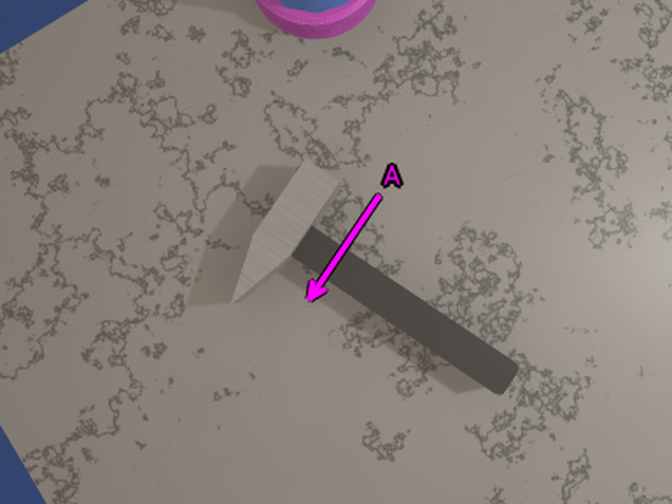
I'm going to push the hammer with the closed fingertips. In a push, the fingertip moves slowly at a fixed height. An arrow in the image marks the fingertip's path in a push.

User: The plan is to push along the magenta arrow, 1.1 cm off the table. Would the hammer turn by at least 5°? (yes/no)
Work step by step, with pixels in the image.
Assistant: The push goes from (378, 196) to (310, 297).
In the image, it goes mostly down.
The center of mass is at (299, 233).
The push's line passes right of the center of mass.
Pushing down, right of the center of mass, turns it clockwise.
Answer: yes
